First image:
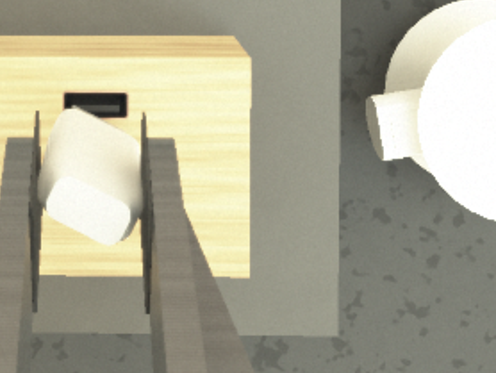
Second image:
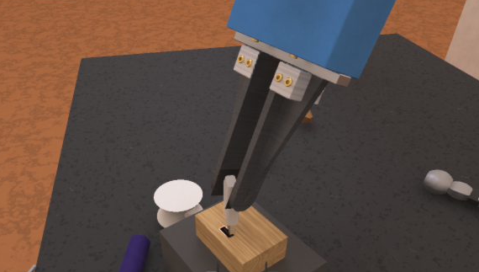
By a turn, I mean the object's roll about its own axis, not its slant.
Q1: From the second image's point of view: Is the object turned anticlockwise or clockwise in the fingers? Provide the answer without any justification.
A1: Clockwise

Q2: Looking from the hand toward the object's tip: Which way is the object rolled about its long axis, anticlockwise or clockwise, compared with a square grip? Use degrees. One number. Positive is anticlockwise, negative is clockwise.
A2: -26
